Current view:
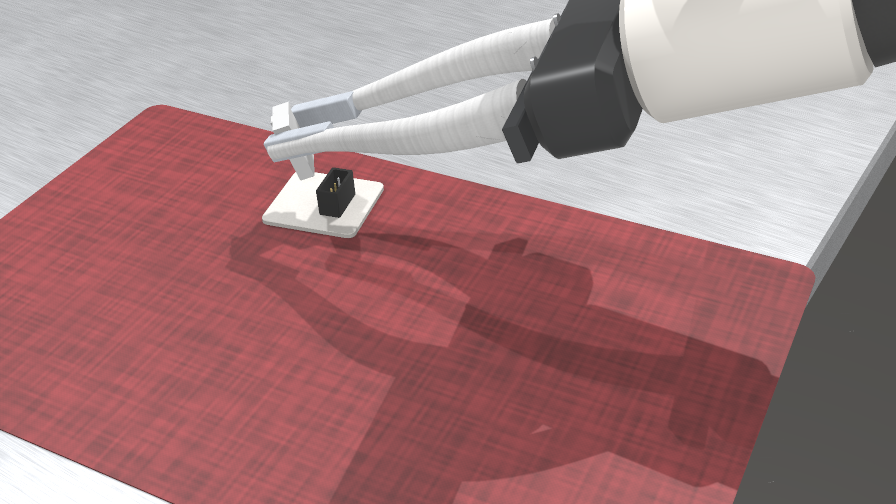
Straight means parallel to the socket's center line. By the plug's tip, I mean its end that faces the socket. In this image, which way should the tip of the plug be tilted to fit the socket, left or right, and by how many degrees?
Left, 15 degrees
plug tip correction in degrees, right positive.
-15
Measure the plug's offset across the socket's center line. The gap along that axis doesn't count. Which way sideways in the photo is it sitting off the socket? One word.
left
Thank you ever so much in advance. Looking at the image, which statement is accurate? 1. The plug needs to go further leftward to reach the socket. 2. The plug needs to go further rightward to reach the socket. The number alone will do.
2
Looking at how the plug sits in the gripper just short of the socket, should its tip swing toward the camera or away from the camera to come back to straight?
Its tip should swing 3° toward the camera.
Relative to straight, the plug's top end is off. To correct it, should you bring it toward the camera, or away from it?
away
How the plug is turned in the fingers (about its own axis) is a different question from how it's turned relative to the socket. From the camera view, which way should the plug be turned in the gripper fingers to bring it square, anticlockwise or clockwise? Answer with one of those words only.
clockwise
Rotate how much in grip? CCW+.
-23°
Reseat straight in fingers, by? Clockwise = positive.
+23°
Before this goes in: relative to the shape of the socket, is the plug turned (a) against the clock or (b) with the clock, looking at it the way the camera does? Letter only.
a
